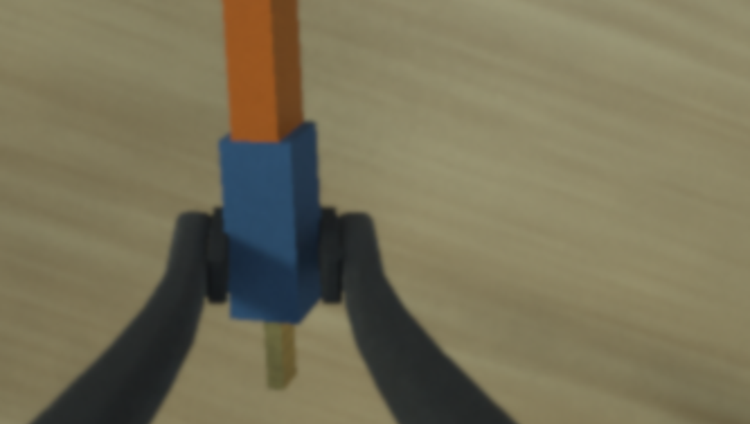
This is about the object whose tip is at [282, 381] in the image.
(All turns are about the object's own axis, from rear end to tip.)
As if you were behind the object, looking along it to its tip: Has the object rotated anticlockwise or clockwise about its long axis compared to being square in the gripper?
clockwise

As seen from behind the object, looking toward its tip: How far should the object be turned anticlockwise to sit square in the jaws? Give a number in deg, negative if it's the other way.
19

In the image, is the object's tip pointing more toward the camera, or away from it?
away
